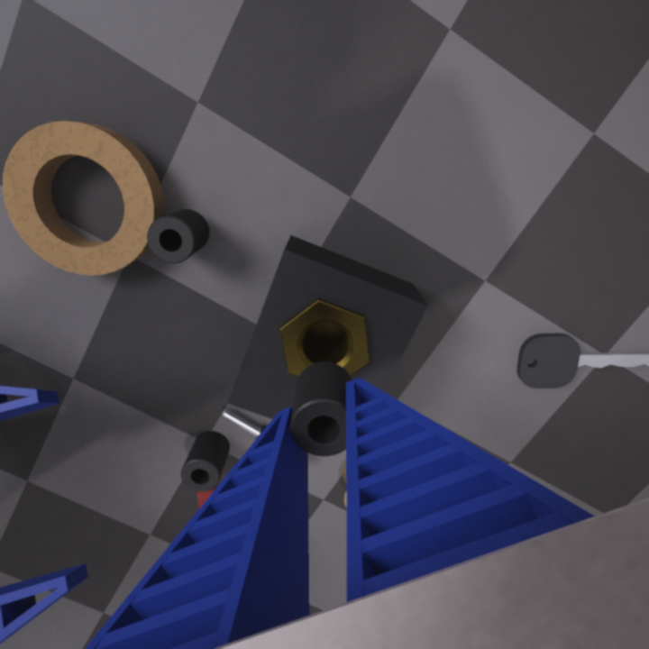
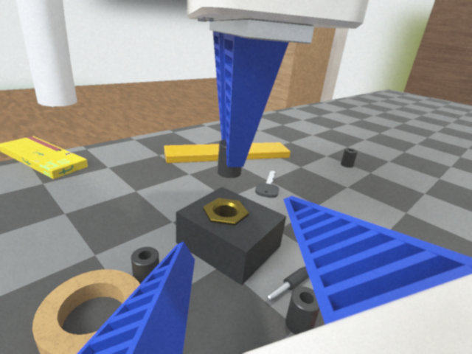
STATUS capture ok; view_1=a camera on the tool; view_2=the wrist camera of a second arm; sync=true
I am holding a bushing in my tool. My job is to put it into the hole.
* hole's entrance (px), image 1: (325, 346)
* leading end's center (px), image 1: (324, 387)
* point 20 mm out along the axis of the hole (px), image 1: (325, 373)
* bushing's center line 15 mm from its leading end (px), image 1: (324, 417)
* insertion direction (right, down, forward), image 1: [0.01, -0.35, 0.94]
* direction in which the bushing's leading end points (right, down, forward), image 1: [0.01, -0.35, 0.94]
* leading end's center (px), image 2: (229, 172)
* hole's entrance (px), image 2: (226, 209)
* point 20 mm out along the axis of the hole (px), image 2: (228, 184)
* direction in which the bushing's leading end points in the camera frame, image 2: [-0.09, 0.88, 0.46]
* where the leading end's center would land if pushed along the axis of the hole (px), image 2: (226, 209)
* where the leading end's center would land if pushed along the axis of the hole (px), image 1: (325, 346)

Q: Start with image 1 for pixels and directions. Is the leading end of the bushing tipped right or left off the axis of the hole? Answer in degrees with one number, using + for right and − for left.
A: 0.4
